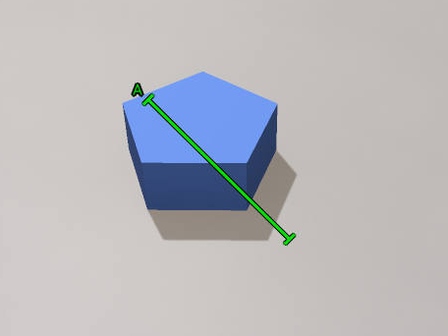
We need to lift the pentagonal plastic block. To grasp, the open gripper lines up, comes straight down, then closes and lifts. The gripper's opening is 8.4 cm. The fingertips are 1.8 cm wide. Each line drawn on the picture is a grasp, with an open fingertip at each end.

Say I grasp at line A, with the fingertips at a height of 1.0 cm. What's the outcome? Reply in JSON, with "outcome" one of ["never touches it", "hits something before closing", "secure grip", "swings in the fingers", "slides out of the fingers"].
{"outcome": "secure grip"}
